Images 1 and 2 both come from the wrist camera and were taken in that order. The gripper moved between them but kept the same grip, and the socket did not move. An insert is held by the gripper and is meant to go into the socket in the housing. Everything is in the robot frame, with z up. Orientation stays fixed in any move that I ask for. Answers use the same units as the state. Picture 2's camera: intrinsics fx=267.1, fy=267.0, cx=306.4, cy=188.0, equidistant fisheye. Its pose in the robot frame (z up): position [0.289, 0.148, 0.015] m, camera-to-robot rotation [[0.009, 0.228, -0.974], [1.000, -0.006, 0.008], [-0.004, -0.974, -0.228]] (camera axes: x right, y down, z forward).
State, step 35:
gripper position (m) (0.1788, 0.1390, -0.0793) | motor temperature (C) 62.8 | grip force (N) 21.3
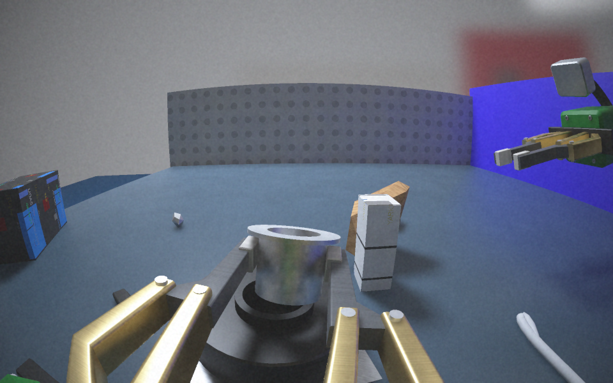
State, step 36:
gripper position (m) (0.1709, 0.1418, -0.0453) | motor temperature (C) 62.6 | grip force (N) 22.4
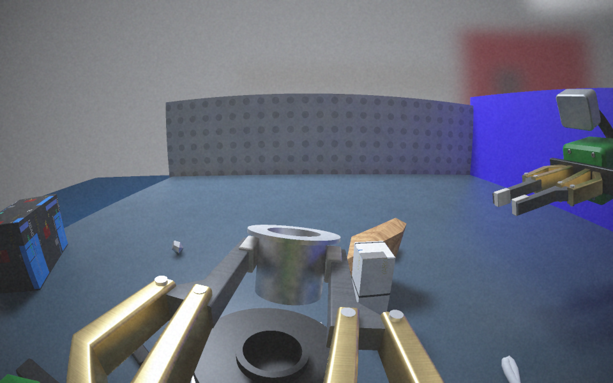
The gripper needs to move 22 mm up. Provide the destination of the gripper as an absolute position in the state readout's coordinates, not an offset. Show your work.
Now at (0.1709, 0.1418, -0.0453)
Move by (0.0000, 0.0000, 0.0220)
x: 0.1709 + 0.0000 = 0.1709
y: 0.1418 + 0.0000 = 0.1418
z: -0.0453 + 0.0220 = -0.0233
Final answer: (0.1709, 0.1418, -0.0233)

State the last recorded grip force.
22.4 N

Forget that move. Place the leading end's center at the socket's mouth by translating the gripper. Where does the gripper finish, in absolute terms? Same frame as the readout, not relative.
(0.1759, 0.1319, -0.0828)

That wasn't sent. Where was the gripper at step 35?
(0.1788, 0.1390, -0.0793)
